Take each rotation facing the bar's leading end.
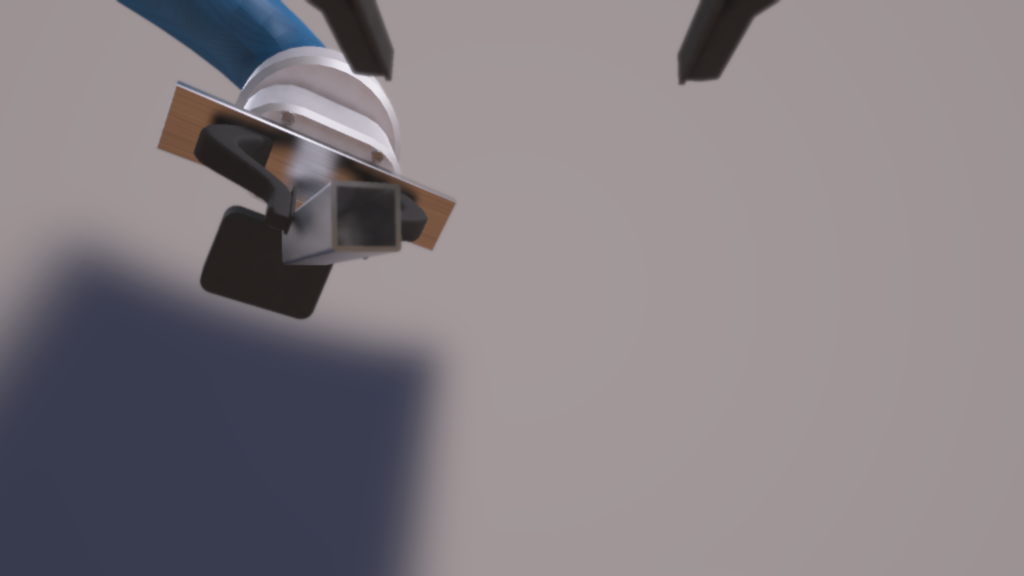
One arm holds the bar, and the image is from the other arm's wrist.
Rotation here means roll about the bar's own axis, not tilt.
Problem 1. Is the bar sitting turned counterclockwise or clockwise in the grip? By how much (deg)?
Counterclockwise, 19°
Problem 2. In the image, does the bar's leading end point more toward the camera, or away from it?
Toward
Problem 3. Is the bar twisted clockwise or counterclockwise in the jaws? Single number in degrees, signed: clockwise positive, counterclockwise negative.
-19
